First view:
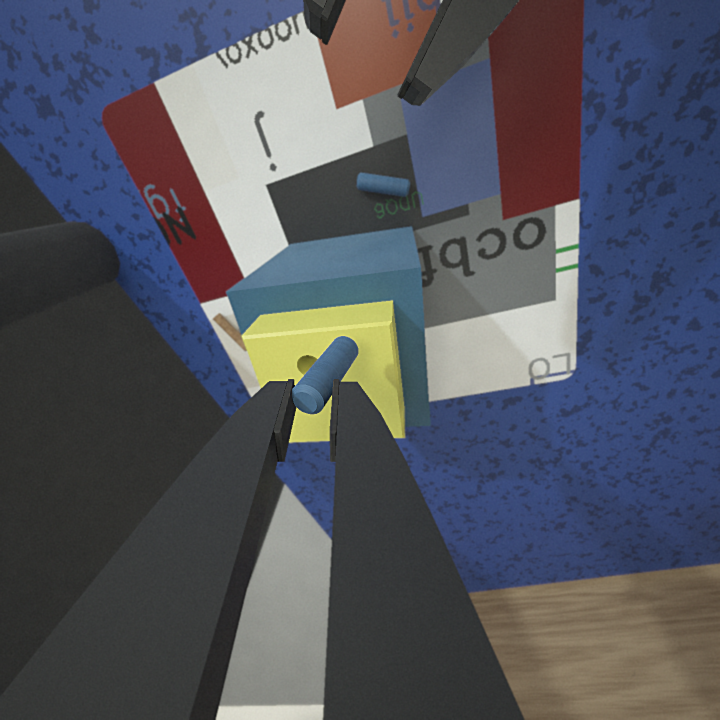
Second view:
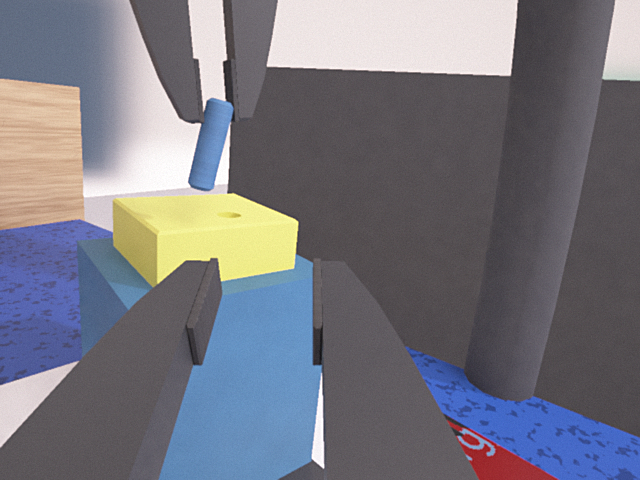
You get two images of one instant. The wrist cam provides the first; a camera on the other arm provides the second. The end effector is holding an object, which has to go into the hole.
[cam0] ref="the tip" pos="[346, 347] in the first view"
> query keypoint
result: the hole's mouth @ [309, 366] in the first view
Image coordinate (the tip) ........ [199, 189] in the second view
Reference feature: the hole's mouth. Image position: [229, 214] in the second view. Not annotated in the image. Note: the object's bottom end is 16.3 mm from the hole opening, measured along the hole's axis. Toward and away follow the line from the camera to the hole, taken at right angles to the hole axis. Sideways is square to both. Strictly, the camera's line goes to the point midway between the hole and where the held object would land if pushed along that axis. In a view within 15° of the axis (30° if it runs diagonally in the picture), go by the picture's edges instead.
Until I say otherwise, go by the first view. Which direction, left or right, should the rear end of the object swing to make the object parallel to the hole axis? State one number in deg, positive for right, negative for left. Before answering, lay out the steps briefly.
Tip at [346, 347]
30 mm back along its center line: [313, 391]
If it were straight, that would be at [333, 394]
The difference has a component of 19.4 px left
At about 3.33 px/mm, that's 19.4 / 3.33 = 5.8 mm
Its rear end leans asin(5.8 / 30) = 11° that way, so its tip points right
Answer: 11
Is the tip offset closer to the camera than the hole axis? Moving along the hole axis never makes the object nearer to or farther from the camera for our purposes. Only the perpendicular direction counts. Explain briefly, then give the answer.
The first view: tip at [346, 347], hole at [309, 366]
The second view: tip at [199, 189], hole at [229, 214]
Let g be the gap along the axis, d the offset away from the first view's camera, and s the offset to the right in the first view
s ≈ 11.6 mm
In the first view it looks -12.1 mm out along the axis: 0.57 g + 0.82 d - 0.06 s = -12.1
In the second view it looks 9.8 mm out along the axis: 0.97 g + 0.24 d = 9.8
Solving: g = 16.4 mm, d = -25.3 mm
Answer: yes
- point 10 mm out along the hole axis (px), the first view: [303, 378]
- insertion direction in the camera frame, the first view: [0.11, -0.50, 0.86]
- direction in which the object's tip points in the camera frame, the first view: [0.31, -0.47, 0.83]
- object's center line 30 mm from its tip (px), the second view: [217, 115]
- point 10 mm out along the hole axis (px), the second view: [230, 194]
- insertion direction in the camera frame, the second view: [-0.10, 0.96, 0.26]
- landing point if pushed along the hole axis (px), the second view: [198, 227]
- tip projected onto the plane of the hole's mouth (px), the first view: [351, 328]
